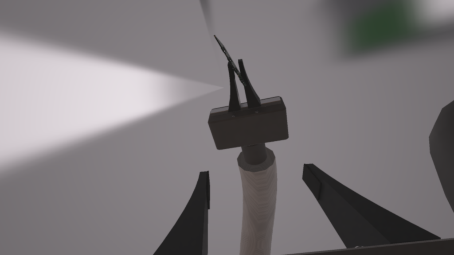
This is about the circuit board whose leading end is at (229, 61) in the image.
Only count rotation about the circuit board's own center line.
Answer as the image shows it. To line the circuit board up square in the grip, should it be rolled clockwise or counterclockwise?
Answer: Clockwise

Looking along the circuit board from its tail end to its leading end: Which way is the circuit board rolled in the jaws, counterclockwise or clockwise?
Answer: Clockwise
